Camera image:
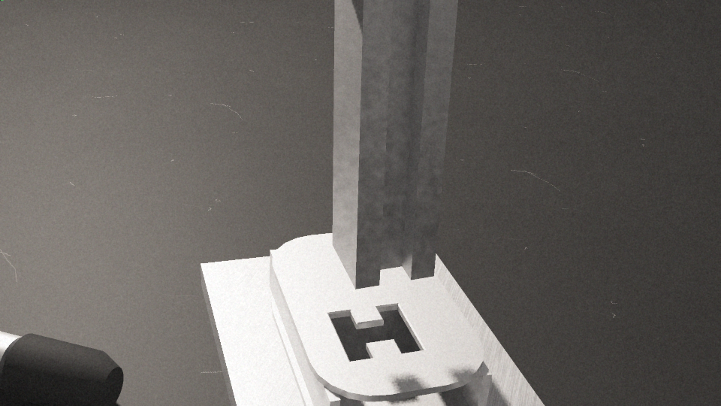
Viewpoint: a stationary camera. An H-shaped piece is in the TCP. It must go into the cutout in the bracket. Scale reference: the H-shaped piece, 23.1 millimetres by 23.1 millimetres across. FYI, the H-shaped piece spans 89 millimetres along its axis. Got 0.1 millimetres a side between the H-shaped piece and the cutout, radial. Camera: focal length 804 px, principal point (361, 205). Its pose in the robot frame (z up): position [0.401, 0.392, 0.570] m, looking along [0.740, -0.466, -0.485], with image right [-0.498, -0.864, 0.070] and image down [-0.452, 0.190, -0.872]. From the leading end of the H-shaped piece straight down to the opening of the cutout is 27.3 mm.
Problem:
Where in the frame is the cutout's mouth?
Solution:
(375, 330)
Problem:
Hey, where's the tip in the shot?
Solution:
(381, 260)
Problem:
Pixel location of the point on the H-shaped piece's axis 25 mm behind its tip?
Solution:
(385, 183)
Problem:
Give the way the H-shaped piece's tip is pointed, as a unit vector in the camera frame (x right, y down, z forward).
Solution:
[-0.03, 0.86, 0.50]
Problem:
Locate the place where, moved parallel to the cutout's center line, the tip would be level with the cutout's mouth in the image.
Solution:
(374, 335)
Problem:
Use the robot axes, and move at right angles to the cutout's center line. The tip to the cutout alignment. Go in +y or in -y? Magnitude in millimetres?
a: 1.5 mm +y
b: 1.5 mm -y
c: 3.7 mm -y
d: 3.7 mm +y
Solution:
b
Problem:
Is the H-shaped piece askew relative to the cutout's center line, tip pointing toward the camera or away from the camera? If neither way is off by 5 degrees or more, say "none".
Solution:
none
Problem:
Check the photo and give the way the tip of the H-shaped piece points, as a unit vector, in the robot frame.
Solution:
[0.00, -0.05, -1.00]
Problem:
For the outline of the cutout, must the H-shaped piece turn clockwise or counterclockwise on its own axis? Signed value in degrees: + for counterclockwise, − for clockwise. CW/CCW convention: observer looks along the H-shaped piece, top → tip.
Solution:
0
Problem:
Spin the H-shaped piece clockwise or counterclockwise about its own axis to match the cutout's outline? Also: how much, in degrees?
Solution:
0 degrees
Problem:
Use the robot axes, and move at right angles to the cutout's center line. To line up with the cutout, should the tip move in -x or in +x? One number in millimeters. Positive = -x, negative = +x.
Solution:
-1.9
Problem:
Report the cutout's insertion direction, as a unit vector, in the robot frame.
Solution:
[0.00, 0.00, -1.00]
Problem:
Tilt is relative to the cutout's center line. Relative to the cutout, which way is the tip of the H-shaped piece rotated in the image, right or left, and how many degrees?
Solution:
Right, 2 degrees
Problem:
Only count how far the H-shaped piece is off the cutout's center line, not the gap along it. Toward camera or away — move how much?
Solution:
2.4 mm away from the camera.
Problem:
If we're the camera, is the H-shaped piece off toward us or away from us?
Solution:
toward us
